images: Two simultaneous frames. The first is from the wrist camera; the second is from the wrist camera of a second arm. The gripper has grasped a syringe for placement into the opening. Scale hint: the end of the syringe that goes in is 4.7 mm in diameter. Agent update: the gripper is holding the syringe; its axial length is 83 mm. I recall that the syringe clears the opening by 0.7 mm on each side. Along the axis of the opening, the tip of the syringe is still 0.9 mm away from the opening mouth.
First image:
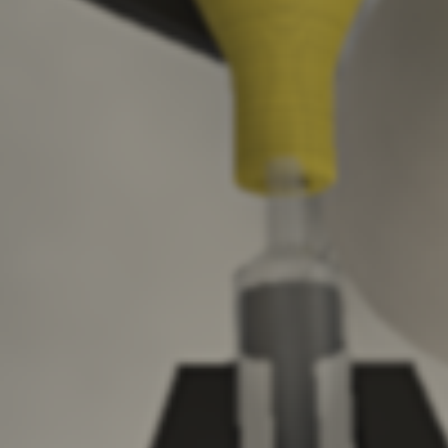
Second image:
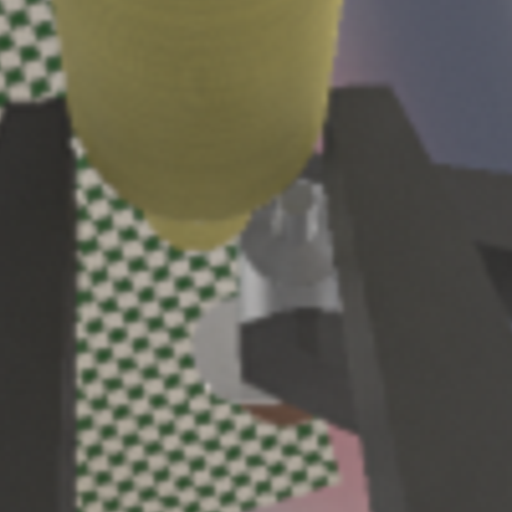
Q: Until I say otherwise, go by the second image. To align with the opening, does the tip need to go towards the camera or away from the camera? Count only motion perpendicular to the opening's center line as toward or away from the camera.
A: towards
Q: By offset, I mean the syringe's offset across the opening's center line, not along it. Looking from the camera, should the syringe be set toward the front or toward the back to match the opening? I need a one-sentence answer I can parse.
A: It should be set toward the front.
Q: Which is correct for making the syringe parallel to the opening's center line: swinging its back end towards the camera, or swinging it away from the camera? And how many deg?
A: towards, 1 deg
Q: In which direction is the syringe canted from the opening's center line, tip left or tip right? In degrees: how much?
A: left, 1 deg
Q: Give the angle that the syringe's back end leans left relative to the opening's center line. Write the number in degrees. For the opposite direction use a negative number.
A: -1
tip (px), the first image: [283, 162]
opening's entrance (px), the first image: [284, 183]
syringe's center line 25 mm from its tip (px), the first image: [294, 392]
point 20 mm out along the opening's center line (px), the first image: [288, 358]
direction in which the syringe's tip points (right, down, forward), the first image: [-0.02, -0.91, 0.41]
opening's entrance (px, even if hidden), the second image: [196, 197]
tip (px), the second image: [296, 198]
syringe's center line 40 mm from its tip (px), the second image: [288, 295]
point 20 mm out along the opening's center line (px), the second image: [197, 254]
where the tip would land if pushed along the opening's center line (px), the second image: [296, 195]
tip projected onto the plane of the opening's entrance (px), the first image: [283, 154]
